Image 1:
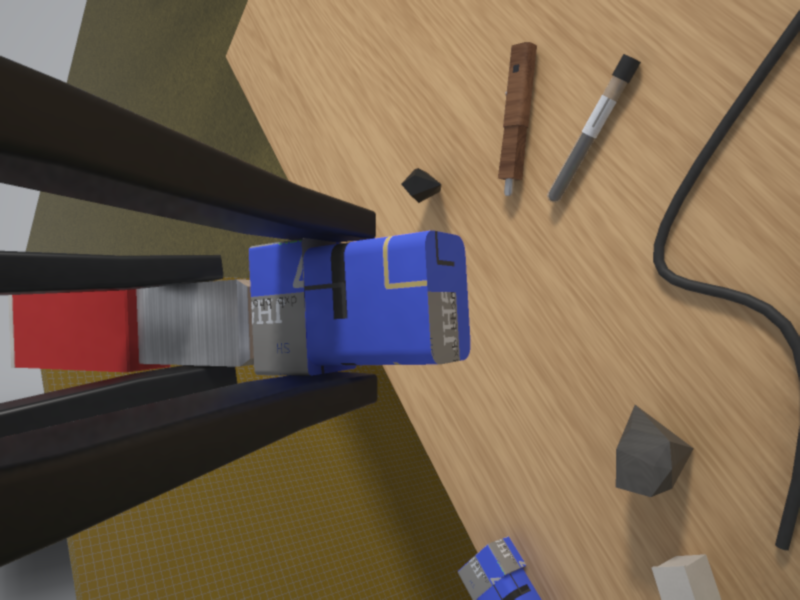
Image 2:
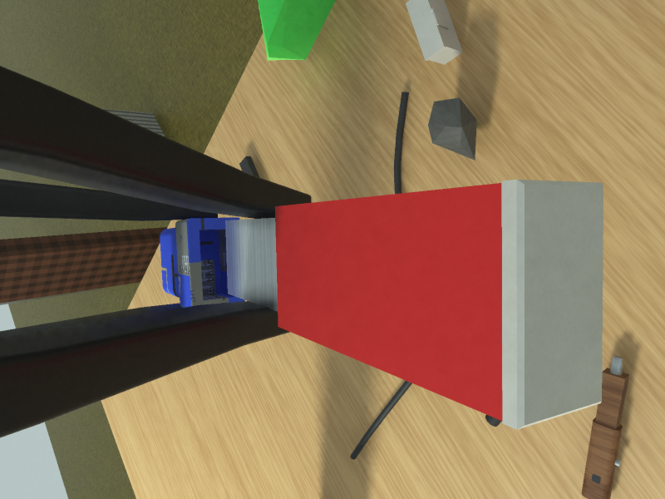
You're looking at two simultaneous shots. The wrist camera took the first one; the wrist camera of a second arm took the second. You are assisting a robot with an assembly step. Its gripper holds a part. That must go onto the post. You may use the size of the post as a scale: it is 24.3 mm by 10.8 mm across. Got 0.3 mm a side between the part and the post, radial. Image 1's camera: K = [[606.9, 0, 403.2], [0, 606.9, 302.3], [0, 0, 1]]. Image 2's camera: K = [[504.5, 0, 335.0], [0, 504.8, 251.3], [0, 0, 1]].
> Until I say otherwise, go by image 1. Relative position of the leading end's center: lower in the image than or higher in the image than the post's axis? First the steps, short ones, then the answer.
Leading end at (278, 310), post at (257, 322)
Gap along the axis ≈ 12.4 mm
Pushed straight on, it lands at (245, 311)
Its miss has a component of 11.1 px toward the top of the picture
Scale that way ≈ 3.55 px/mm
Offset = 11.1 / 3.55 = 3.1 mm
So: Higher
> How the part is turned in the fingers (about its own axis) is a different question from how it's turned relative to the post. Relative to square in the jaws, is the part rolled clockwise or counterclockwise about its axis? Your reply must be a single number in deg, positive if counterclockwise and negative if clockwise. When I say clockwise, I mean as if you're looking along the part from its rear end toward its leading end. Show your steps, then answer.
Across its leading end, its midline runs from (275, 248) to (281, 371)
Square in the fingers, that would run from (275, 248) to (280, 371)
So it's rolled about 0°
So: 0
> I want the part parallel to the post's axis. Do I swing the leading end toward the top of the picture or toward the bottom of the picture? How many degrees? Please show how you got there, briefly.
Leading end at (278, 310)
50 mm back along its center line: (441, 297)
If it were straight, that would be at (442, 303)
The difference has a component of 5.9 px toward the top of the picture
At about 4.46 px/mm, that's 5.9 / 4.46 = 1.3 mm
Its rear end leans asin(1.3 / 50) = 1° that way, so its leading end points toward the bottom of the picture
So: Up, 1 deg
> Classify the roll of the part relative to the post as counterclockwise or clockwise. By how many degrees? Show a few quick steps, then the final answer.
Across its leading end, its midline runs from (275, 248) to (281, 371)
Matched to the post, that would run from (274, 248) to (281, 371)
So it's rolled about 1° clockwise
So: Clockwise, 1 deg
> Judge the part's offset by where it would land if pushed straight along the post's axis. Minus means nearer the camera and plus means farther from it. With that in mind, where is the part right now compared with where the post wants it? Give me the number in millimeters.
-4.5 mm
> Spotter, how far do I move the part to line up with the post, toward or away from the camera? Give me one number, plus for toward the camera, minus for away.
-4.5 mm
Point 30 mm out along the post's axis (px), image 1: (340, 320)
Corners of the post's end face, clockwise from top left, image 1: (247, 286), (264, 286), (267, 356), (250, 358)
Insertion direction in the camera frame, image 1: [-0.85, 0.03, 0.53]
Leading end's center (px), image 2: (216, 264)
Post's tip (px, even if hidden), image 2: (240, 256)
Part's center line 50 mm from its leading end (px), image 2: (184, 260)
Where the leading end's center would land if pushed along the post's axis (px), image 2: (227, 266)
